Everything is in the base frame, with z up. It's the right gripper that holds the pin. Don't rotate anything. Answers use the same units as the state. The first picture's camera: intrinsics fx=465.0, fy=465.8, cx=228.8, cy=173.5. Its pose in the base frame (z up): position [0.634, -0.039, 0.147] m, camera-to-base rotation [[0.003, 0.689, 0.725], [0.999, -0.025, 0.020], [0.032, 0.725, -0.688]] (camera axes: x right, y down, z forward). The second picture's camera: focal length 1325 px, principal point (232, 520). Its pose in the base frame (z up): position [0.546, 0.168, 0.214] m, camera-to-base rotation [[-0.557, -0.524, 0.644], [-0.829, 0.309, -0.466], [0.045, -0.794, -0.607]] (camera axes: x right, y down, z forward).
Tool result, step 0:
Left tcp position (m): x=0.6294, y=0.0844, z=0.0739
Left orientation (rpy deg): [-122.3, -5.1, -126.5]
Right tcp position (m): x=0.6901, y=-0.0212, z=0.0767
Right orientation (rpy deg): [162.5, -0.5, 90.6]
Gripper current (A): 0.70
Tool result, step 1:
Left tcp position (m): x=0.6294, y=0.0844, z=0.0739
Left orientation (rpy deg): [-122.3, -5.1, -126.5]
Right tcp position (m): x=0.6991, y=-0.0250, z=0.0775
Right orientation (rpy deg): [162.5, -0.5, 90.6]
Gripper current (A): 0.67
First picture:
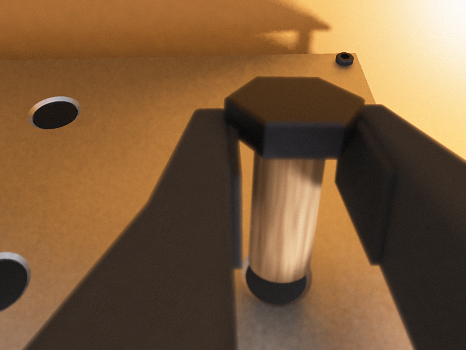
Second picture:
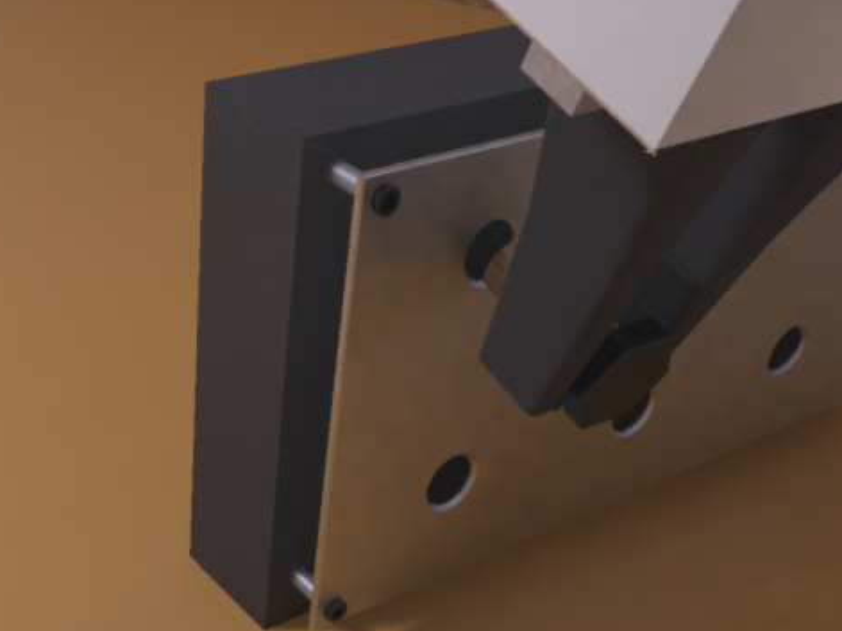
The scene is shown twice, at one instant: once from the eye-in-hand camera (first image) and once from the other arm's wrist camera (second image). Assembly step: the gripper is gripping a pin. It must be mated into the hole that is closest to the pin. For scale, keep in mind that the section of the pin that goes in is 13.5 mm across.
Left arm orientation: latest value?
[-122.3, -5.1, -126.5]

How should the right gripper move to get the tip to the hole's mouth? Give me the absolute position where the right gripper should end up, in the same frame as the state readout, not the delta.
x=0.7046, y=-0.0252, z=0.0776
